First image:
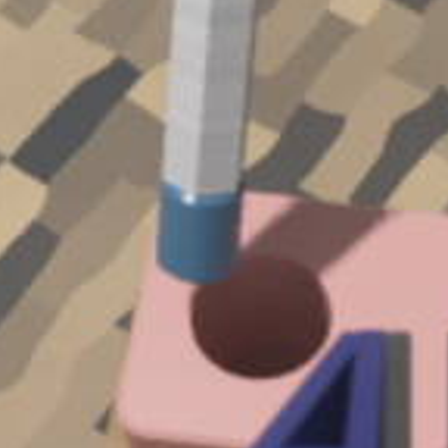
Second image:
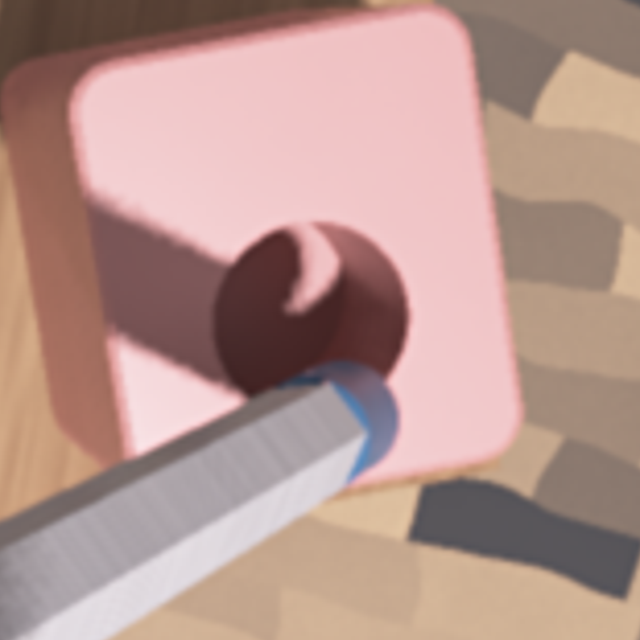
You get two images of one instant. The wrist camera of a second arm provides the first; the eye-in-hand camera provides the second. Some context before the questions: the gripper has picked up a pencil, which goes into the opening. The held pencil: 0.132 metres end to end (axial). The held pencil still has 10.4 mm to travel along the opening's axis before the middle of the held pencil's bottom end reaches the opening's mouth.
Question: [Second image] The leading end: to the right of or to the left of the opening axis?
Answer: Right
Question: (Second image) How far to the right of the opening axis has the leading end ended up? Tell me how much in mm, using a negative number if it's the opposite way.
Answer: 1
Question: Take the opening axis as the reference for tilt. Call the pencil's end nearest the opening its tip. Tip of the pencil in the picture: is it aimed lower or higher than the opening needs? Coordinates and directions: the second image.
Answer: higher
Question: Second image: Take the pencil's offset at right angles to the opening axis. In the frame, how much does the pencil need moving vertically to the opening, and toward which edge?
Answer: 8 mm, toward the top edge
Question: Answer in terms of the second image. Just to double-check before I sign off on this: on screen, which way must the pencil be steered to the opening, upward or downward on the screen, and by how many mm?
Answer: Upward, 8 mm
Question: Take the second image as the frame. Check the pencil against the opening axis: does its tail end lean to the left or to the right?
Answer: Left
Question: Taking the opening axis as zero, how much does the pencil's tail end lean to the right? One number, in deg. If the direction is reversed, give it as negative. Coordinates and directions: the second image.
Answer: -28
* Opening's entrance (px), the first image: (261,316)
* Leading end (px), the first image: (196,265)
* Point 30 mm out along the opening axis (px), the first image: (248,192)
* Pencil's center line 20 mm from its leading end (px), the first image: (207,125)
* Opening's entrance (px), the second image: (311,320)
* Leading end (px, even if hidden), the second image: (345,417)
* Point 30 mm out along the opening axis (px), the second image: (394,353)
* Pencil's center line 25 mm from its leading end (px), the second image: (269,460)
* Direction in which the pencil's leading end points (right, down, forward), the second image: [0.42, -0.18, 0.89]
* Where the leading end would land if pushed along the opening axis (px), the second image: (319,403)
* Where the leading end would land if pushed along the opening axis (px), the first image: (202,306)
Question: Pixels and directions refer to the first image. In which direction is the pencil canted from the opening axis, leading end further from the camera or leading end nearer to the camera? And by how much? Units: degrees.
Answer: 26° nearer
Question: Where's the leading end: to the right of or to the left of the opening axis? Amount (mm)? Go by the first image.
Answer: 7 mm left
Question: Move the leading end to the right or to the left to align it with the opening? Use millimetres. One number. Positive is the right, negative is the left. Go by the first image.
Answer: 7
